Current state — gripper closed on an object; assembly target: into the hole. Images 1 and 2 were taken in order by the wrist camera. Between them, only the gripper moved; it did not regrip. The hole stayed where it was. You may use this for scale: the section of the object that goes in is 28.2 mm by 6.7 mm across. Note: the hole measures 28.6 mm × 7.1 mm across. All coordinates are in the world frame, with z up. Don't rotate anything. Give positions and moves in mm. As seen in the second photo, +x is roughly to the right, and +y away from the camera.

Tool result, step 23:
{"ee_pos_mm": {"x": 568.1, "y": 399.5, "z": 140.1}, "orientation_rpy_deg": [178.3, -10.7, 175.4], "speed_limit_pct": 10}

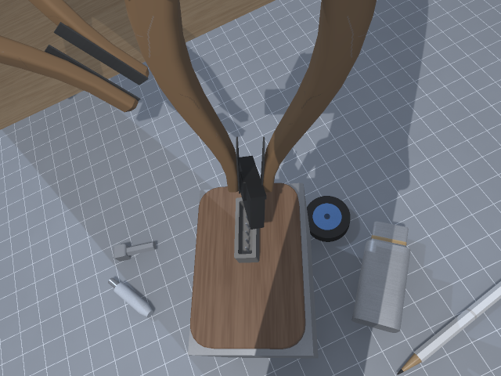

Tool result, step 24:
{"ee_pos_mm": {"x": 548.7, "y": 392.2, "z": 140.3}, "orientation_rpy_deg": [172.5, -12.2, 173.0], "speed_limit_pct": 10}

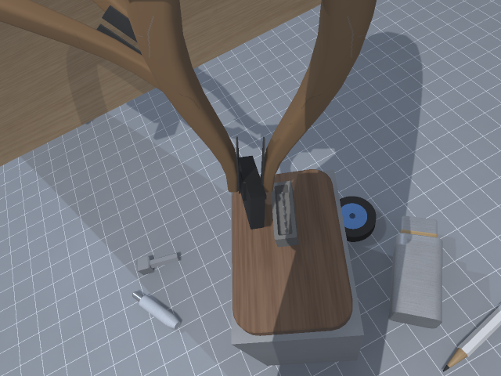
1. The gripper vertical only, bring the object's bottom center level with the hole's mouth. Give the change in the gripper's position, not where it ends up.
{"x": 0.0, "y": 0.0, "z": -5.5}

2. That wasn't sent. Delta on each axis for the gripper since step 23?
{"x": -19.4, "y": -7.3, "z": 0.2}
